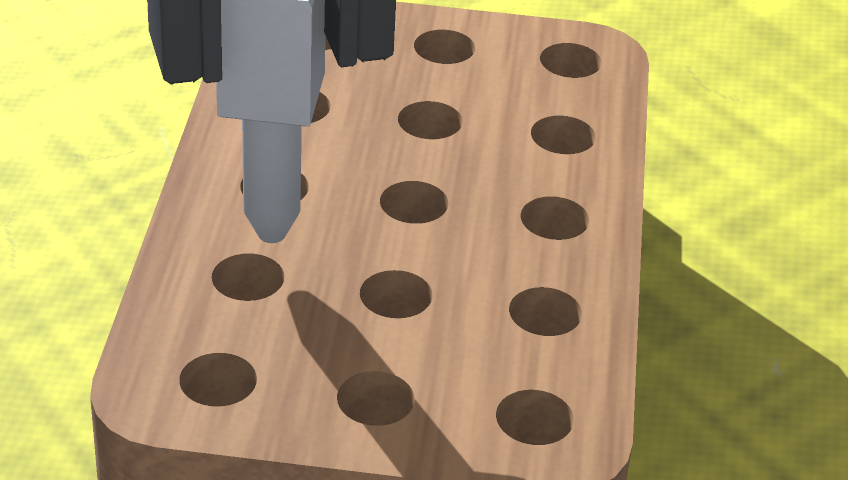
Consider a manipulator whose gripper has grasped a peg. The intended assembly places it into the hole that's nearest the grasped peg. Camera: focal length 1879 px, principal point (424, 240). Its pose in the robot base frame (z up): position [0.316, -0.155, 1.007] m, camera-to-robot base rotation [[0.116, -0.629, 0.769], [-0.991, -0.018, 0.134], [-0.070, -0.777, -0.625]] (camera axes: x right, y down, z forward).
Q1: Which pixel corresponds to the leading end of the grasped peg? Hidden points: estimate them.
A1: (271, 234)

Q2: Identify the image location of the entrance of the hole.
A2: (248, 276)

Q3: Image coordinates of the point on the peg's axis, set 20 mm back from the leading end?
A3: (271, 107)

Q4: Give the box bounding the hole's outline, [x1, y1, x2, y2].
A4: [211, 253, 284, 300]

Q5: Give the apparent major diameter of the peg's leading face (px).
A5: 27

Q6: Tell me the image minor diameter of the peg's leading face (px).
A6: 17

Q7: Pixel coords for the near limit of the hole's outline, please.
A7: (248, 300)

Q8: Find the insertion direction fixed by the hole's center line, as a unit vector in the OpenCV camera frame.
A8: [-0.05, 0.77, 0.64]

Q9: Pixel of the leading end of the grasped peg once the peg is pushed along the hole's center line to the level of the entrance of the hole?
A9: (272, 262)

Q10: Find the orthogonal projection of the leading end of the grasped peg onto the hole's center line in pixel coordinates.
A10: (247, 248)

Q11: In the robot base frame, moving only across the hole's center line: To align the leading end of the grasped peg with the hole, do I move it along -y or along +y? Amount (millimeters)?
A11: 2 mm +y

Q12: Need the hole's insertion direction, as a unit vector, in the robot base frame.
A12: [0.00, 0.12, -0.99]

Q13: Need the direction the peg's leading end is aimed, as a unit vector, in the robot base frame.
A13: [0.00, 0.12, -0.99]

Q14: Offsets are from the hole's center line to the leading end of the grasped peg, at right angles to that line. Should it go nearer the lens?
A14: Yes

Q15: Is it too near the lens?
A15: No

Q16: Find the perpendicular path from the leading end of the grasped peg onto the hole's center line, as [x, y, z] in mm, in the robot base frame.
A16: [-3.3, 2.5, 0.3]

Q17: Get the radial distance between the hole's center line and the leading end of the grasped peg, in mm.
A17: 4
